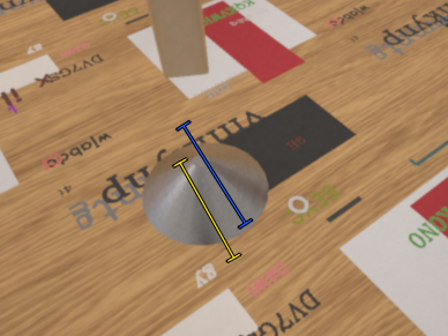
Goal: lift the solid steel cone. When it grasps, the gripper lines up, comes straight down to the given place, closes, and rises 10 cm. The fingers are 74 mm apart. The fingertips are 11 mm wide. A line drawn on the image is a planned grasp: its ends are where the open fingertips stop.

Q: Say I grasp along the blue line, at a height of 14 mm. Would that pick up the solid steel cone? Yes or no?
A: No
